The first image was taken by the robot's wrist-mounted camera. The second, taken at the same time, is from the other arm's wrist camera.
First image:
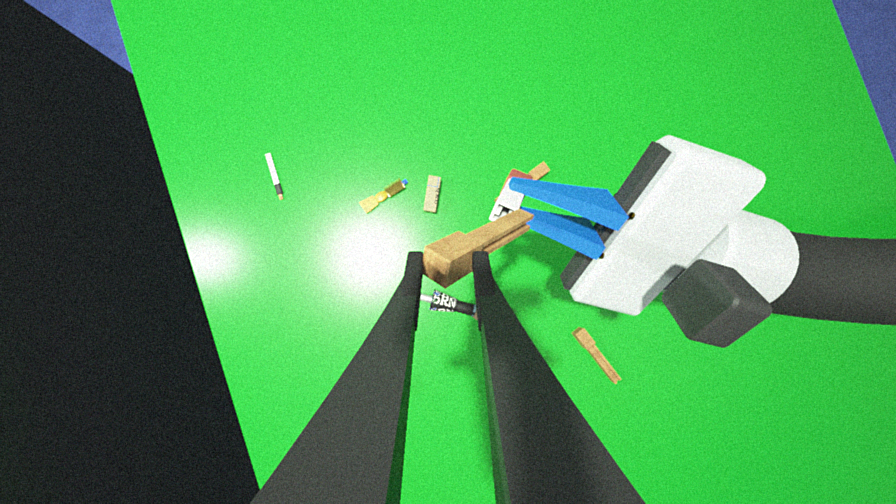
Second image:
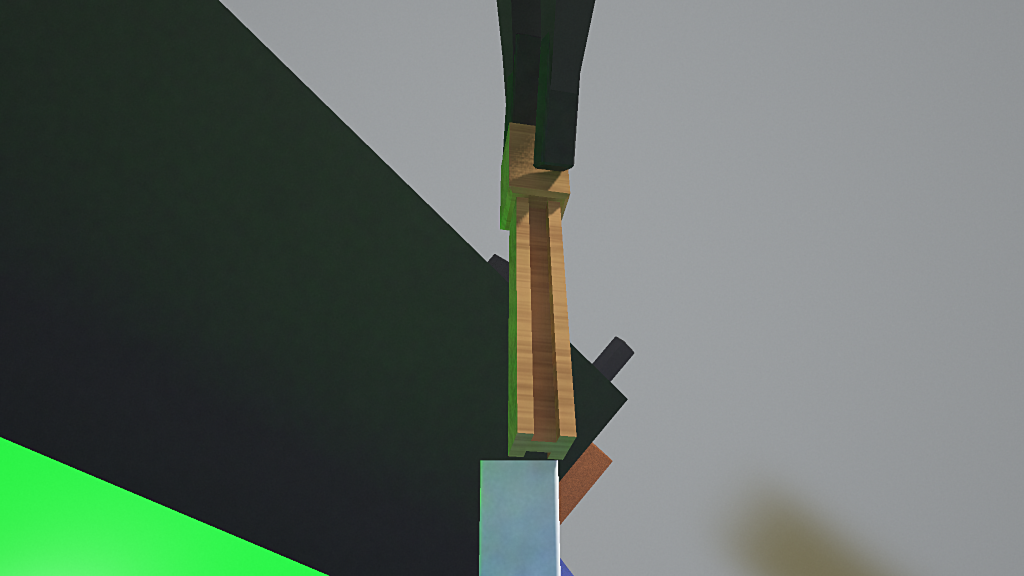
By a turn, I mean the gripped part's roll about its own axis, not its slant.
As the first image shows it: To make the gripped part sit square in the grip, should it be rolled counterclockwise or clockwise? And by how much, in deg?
11.9 degrees counterclockwise
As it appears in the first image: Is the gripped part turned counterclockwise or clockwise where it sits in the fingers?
Clockwise
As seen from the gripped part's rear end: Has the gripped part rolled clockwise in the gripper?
Yes
